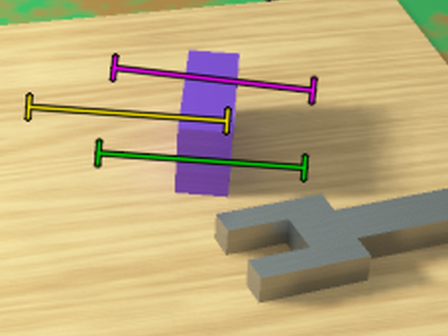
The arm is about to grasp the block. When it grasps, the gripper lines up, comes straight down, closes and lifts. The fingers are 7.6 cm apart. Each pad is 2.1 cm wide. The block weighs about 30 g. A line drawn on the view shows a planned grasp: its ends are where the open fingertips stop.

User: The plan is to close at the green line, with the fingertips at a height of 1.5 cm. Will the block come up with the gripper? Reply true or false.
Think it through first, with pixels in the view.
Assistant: Open fingertips: (98, 153) and (304, 167)
Way in: clear.
The fingers overlap it by 1.4 cm from their tips.
Width at the pads: 1.9 cm
Once gripped, the pads press on it head-on.
Weight: about 30 g
Center of mass: (207, 121), 2.5 cm horizontally from the middle of where it's gripped
The pads can hold that.
Answer: true
